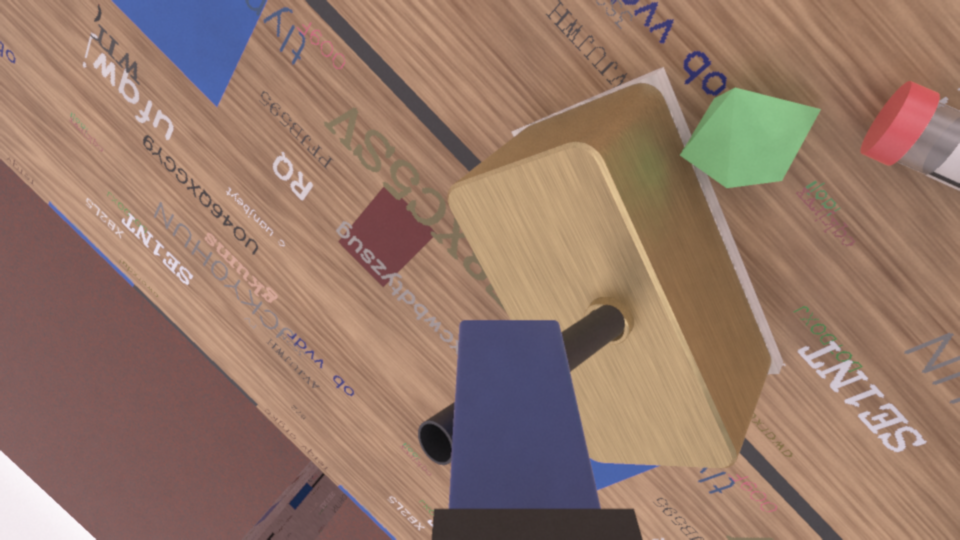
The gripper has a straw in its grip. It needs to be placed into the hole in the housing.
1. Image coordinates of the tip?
[609, 320]

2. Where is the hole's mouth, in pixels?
[605, 325]

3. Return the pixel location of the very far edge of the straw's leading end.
[601, 331]

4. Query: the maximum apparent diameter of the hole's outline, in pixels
41 px

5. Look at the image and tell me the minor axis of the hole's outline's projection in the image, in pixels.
28 px

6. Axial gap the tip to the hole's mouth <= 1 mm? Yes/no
No

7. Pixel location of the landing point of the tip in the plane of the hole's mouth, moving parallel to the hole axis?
[616, 310]

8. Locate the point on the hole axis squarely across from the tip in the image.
[598, 335]

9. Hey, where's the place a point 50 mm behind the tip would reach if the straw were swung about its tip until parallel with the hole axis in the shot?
[527, 441]

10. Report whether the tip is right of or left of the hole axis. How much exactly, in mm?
0 mm

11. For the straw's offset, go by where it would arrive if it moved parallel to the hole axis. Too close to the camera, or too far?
Too close.

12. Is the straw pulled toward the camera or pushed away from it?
pulled

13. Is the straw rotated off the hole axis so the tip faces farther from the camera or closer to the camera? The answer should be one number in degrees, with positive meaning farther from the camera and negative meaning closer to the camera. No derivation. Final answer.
11
